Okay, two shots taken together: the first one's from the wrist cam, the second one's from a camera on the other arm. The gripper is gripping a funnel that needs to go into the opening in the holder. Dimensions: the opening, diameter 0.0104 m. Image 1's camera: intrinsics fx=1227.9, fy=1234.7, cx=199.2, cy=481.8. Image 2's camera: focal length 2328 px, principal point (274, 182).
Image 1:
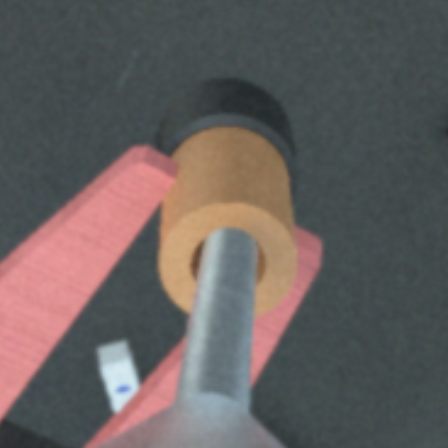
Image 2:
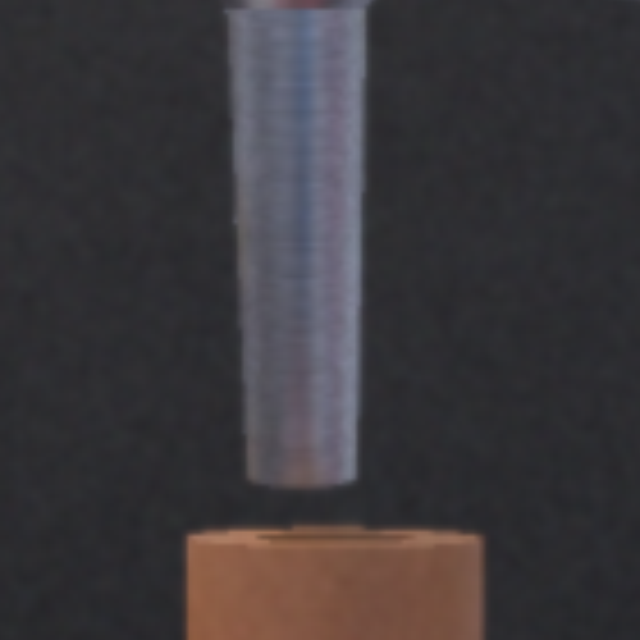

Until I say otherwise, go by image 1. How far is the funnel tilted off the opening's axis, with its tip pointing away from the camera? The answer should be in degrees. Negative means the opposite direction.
-8
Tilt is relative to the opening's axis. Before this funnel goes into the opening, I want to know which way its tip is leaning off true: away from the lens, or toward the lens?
Toward the lens
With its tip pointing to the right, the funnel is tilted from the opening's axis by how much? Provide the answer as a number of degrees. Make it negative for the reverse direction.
6
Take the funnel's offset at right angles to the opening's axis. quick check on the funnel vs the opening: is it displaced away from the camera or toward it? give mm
toward the camera, 5 mm
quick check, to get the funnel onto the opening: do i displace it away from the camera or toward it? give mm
away from the camera, 5 mm
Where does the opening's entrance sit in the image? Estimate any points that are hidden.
(228, 265)
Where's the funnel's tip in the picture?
(230, 249)
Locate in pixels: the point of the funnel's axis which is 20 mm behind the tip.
(217, 355)
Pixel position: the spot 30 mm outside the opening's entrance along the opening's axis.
(232, 398)
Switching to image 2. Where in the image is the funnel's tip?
(302, 475)
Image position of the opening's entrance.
(334, 537)
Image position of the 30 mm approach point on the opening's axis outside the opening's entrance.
(334, 74)
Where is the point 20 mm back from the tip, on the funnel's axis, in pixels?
(298, 174)
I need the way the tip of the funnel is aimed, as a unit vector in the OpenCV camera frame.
[0.01, 1.00, 0.09]
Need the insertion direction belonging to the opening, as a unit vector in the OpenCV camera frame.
[0.00, 1.00, -0.09]
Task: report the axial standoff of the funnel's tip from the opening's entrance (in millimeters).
4
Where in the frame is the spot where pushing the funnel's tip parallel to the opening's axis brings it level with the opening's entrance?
(302, 533)
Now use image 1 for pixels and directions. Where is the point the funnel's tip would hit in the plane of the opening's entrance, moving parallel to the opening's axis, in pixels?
(230, 235)
